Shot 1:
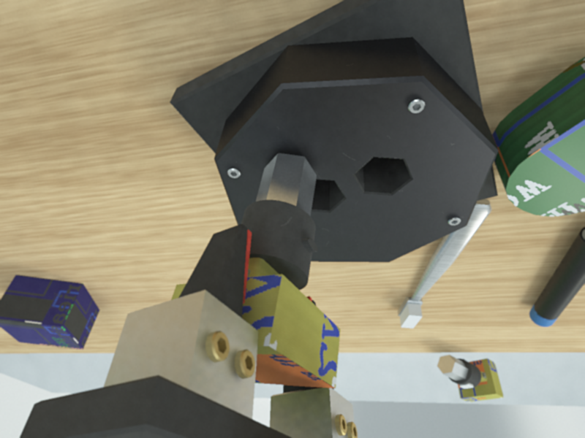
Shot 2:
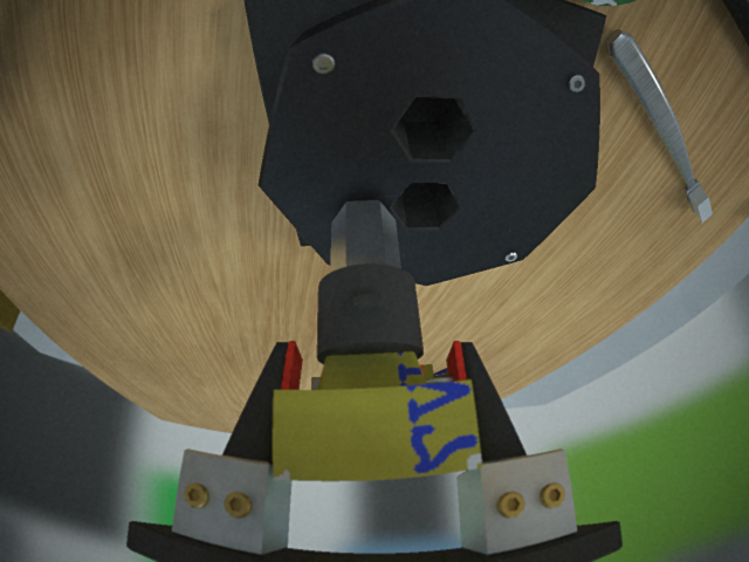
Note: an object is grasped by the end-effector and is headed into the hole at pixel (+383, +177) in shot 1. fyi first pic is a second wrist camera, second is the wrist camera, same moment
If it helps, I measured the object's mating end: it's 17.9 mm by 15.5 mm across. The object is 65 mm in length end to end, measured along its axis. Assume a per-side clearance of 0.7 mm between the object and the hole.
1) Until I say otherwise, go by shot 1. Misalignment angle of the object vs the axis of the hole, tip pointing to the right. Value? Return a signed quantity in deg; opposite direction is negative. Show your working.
Tip at [290, 169]
50 mm back along its center line: [261, 309]
If it were straight, that would be at [275, 305]
The difference has a component of 15.9 px to the left
At about 3.77 px/mm, that's 15.9 / 3.77 = 4.2 mm
Its back end leans asin(4.2 / 50) = 5° that way, so its tip points to the right
=> 5
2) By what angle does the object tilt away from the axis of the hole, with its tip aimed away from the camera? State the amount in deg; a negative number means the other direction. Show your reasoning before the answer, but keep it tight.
Tip at [290, 169]
50 mm back along its center line: [261, 309]
If it were straight, that would be at [275, 305]
The difference has a component of 5.8 px further from the camera
At about 1.77 px/mm, that's 5.8 / 1.77 = 3.3 mm
Its back end leans asin(3.3 / 50) = 4° that way, so its tip points nearer to the camera
=> -4
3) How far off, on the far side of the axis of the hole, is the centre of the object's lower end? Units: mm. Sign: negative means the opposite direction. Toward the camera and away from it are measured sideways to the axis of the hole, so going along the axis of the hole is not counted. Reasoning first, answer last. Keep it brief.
Shot 1: tip at [290, 169], hole at [383, 177]
Shot 2: tip at [363, 218], hole at [434, 131]
Let g be the gap along the axis, d the offset away from shot 1's camera, and s the offset to the right in shot 1
s ≈ -31.4 mm
In shot 1 it looks -6.5 mm out along the axis: 0.71 g + 0.69 d + 0.12 s = -6.5
In shot 2 it looks -26.7 mm across the axis (right is positive): 0.69 d + 0.72 s = -26.7
Solving: g = 1.9 mm, d = -5.9 mm
=> -5.9
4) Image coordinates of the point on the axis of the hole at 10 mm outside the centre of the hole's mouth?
[385, 198]
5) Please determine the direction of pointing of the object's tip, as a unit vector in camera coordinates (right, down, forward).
[0.15, -0.81, 0.56]
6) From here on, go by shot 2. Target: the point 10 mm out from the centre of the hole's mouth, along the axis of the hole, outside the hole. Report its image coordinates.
[442, 152]
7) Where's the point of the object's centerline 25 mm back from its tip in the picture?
[367, 298]
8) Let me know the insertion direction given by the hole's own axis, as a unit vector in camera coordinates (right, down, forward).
[-0.03, -0.81, 0.58]
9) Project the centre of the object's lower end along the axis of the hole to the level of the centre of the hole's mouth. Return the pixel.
[363, 214]
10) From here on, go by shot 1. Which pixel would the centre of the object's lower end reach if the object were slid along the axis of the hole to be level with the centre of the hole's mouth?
[291, 166]
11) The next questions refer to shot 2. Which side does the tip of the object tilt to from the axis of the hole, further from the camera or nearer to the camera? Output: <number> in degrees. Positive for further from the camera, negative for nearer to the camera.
-6
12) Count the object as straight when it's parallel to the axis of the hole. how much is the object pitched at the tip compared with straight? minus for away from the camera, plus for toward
+6°
